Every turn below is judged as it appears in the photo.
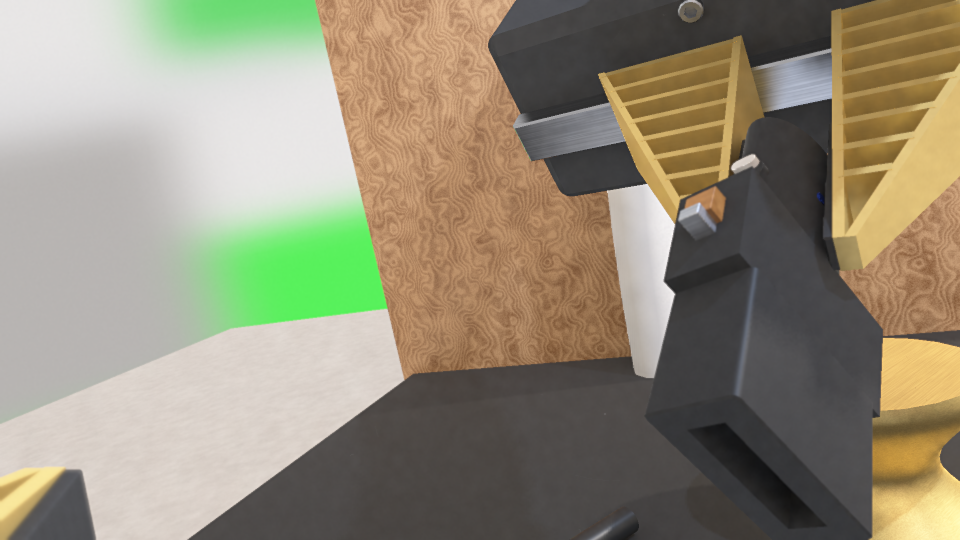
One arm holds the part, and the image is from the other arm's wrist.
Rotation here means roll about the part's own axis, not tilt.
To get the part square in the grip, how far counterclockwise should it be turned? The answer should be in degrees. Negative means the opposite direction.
-19
